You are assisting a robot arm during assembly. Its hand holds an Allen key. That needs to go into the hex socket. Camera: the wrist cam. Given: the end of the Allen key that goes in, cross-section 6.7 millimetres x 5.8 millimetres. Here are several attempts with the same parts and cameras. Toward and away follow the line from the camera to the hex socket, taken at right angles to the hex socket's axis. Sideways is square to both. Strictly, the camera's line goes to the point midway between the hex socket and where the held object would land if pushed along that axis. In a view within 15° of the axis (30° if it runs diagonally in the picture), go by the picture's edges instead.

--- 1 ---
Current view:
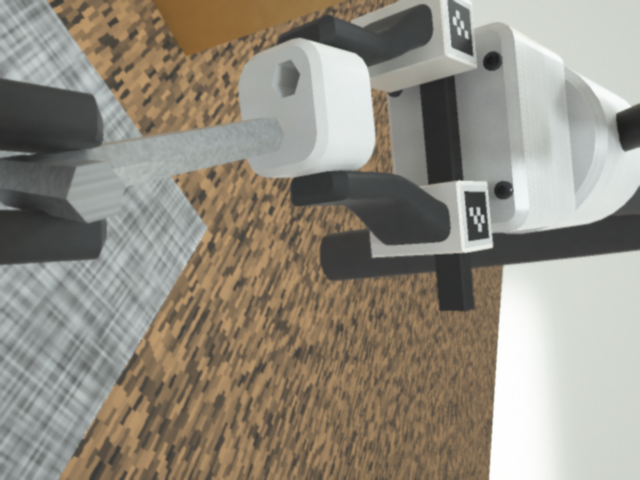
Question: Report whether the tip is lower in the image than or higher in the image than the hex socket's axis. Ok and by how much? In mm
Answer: lower, 9.8 mm
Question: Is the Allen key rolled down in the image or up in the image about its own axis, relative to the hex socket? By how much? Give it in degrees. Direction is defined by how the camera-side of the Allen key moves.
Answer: down, 12°
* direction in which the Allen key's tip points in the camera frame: [0.61, -0.27, 0.75]
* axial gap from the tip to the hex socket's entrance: 4.9 mm

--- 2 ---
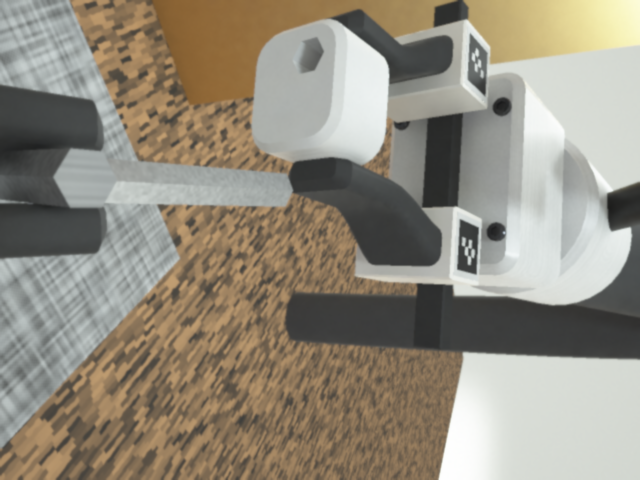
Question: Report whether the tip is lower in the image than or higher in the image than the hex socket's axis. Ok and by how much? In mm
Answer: lower, 23.7 mm
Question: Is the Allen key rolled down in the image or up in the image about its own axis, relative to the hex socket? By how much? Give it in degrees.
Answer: down, 6°
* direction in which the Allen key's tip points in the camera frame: [0.65, -0.03, 0.76]
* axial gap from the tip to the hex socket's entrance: 1.1 mm

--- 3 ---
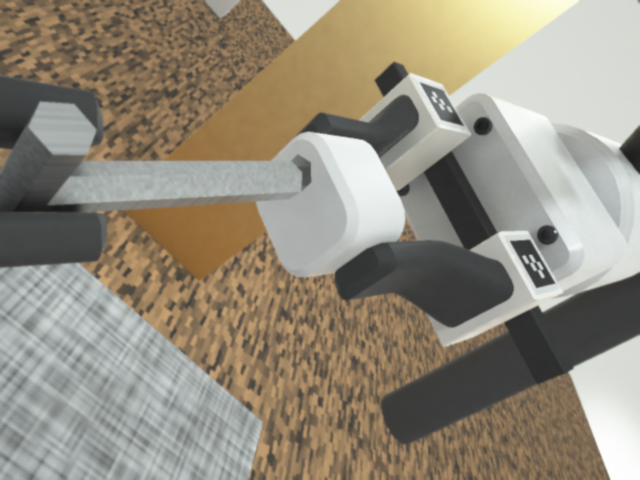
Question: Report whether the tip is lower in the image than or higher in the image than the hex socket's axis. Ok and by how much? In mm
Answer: lower, 1.2 mm
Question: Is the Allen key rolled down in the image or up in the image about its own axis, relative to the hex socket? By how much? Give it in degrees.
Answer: down, 10°
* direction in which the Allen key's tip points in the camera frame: [0.70, -0.10, 0.70]
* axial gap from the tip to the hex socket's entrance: 5.0 mm

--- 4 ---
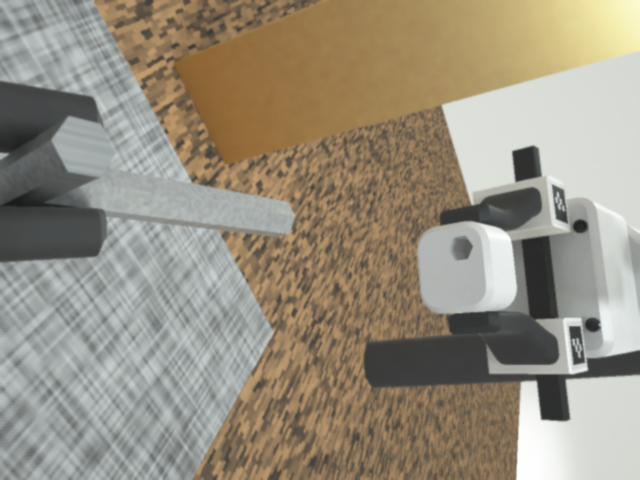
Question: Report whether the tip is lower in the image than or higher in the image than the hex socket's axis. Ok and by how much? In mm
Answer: higher, 0.3 mm
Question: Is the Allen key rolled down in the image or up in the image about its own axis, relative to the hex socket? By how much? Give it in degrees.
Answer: 0°
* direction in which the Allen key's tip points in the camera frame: [0.66, 0.08, 0.75]
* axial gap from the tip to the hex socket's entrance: 67.0 mm

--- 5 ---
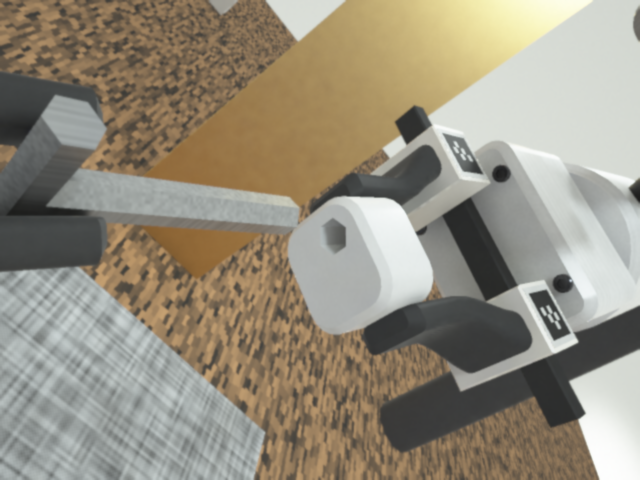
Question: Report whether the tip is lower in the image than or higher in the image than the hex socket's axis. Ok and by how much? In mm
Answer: higher, 4.0 mm
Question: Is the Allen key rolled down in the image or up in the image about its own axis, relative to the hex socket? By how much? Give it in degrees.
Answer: down, 6°
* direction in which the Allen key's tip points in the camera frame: [0.69, 0.04, 0.73]
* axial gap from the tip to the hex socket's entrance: 12.1 mm

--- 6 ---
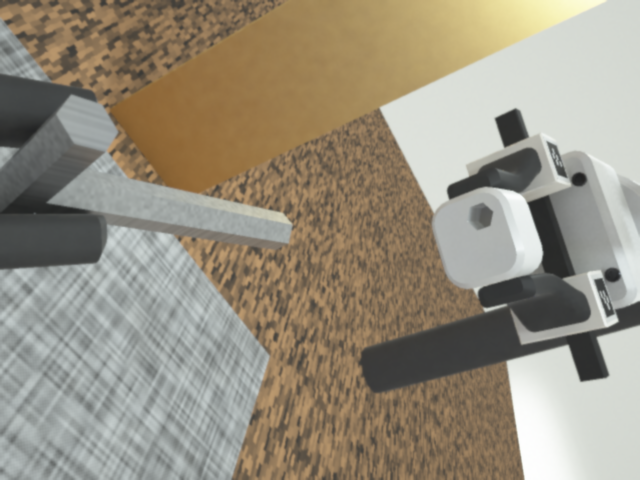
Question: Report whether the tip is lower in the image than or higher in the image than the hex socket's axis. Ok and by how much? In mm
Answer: lower, 4.4 mm
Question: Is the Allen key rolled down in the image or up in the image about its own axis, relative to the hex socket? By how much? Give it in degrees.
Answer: up, 3°
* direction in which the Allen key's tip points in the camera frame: [0.65, 0.12, 0.75]
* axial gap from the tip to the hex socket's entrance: 63.4 mm

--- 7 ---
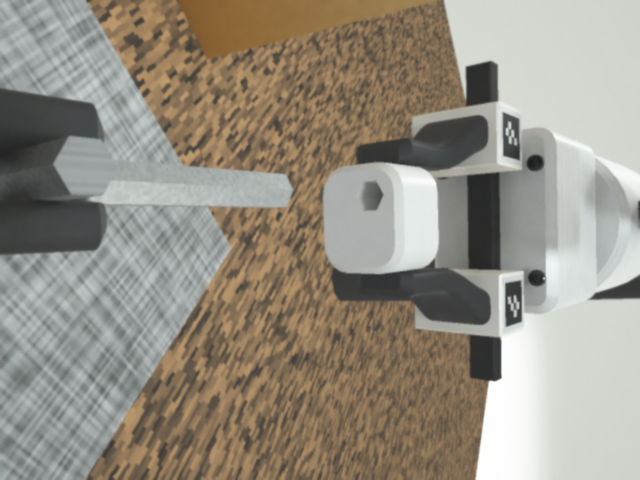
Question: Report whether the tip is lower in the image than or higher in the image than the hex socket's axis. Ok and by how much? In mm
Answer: 0.0 mm
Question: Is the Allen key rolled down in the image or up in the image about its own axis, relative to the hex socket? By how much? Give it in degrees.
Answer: 0°
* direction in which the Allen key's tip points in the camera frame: [0.65, -0.03, 0.76]
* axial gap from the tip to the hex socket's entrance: 27.4 mm

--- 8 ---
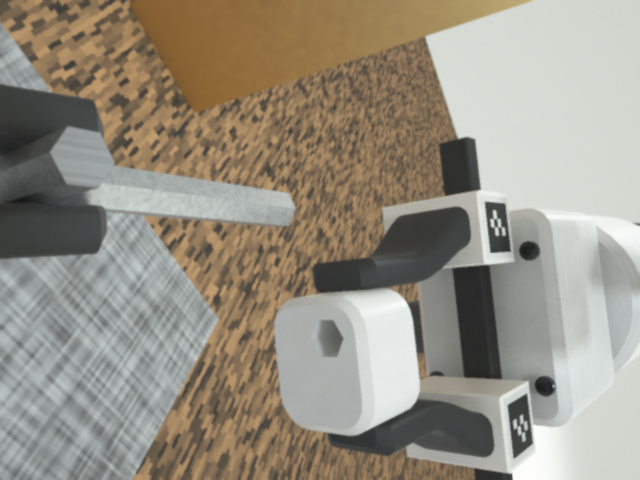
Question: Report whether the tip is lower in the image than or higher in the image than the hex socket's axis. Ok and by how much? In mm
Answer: higher, 23.2 mm
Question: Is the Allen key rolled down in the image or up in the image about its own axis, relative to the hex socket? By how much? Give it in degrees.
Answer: down, 3°
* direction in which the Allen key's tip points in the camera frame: [0.66, 0.05, 0.75]
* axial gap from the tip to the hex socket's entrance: 2.4 mm
